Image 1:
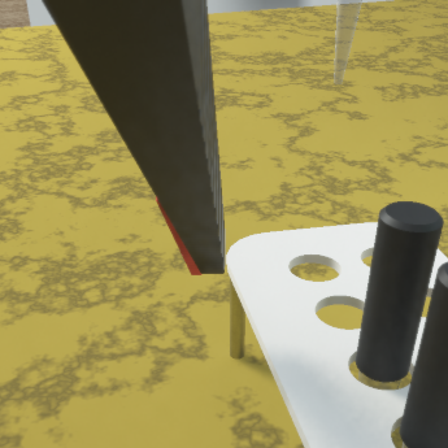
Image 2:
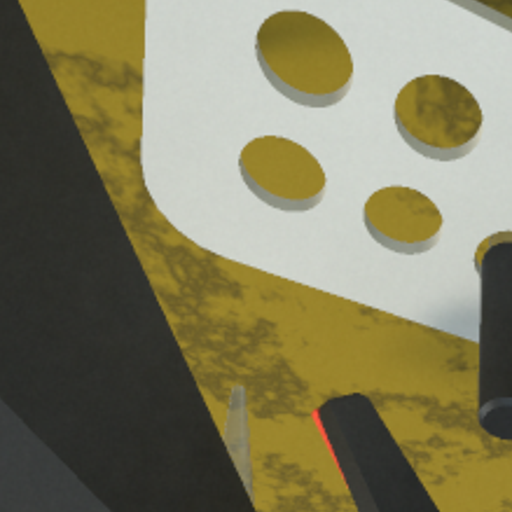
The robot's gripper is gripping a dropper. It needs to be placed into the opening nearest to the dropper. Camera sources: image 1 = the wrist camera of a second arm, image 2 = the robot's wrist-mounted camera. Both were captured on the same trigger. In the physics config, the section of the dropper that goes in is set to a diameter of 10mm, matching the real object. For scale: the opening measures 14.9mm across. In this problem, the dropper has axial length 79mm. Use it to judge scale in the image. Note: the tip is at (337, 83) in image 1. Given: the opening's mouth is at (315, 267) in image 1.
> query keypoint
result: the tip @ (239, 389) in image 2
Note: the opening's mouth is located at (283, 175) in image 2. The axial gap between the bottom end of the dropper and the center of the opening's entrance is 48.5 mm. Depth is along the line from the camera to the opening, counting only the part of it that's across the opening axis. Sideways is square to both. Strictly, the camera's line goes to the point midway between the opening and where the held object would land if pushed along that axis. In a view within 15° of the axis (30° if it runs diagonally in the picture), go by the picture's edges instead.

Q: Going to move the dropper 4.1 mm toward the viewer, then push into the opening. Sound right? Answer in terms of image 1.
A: No. Tilt the dropper's tail end 2.3° to the left, pivoting on its tip. Then make that move, and push it straight in.

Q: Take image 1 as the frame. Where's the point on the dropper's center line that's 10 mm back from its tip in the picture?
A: (344, 37)

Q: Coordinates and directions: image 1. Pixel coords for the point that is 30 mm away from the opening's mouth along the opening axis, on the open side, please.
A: (325, 164)

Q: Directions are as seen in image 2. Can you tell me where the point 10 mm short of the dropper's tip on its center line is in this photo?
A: (236, 443)

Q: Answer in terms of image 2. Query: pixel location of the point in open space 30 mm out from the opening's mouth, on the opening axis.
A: (268, 312)

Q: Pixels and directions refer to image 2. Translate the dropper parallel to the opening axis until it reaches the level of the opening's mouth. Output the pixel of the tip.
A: (265, 156)

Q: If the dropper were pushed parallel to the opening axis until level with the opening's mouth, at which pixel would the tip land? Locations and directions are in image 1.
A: (319, 260)

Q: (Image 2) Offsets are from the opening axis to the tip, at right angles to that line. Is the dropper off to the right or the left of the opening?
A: It's off to the left.

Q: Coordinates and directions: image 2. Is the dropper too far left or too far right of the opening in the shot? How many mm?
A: Left, 3.2 mm
